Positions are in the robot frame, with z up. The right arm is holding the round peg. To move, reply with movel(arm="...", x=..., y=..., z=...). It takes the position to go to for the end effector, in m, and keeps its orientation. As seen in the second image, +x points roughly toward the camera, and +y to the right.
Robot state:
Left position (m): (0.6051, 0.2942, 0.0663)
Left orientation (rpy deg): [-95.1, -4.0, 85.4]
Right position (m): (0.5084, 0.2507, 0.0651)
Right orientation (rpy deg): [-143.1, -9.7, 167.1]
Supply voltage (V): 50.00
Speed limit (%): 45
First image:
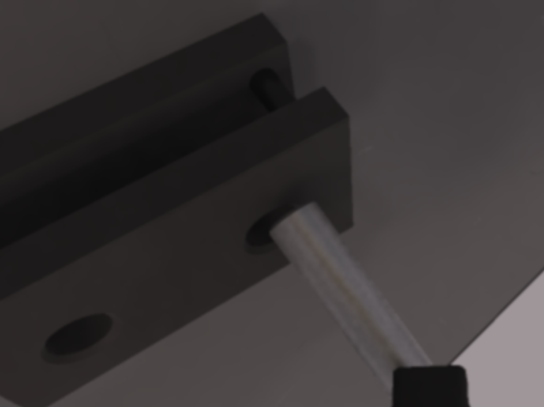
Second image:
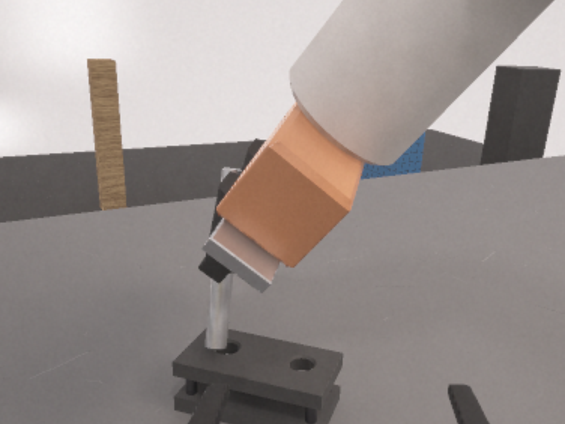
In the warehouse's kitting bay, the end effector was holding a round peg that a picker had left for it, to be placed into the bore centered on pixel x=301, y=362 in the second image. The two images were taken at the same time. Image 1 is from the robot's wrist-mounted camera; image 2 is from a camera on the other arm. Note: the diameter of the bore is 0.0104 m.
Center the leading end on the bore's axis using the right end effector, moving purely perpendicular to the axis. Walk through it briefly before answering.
Now at (0.5084, 0.2507, 0.0651)
Move by (0.0060, 0.0374, 0.0000)
x: 0.5084 + 0.0060 = 0.5144
y: 0.2507 + 0.0374 = 0.2881
z: 0.0651 + 0.0000 = 0.0651
So: movel(arm="right", x=0.5144, y=0.2881, z=0.0651)
